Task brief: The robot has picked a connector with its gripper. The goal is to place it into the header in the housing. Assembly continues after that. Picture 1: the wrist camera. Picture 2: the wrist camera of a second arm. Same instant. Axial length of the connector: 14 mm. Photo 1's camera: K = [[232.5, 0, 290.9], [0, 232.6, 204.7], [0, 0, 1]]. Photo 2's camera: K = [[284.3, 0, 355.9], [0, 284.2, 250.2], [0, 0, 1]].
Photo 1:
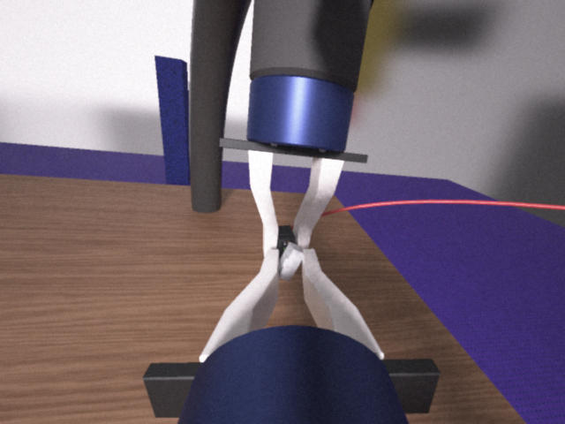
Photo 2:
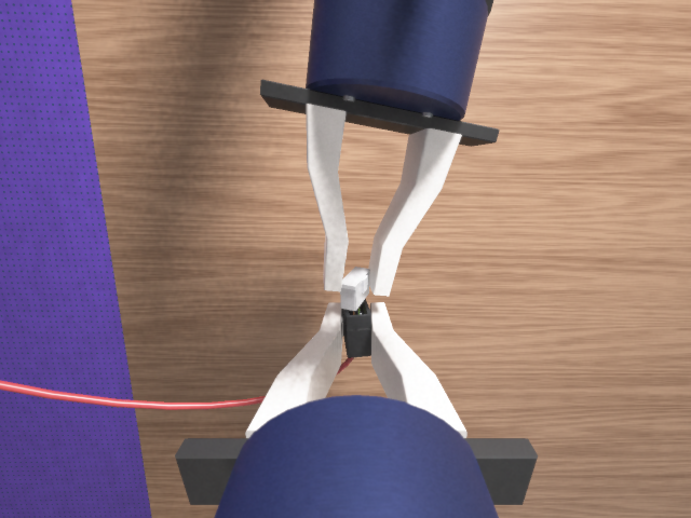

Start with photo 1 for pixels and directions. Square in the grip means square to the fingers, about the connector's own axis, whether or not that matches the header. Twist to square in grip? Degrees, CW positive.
-29.1°
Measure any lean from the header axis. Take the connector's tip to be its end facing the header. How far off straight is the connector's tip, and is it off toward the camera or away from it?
4.0°, away from the camera
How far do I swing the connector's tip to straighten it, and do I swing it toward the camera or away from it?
4.0°, toward the camera
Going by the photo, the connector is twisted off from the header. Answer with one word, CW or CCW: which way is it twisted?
CW
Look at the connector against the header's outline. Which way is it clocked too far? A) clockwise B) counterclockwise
A
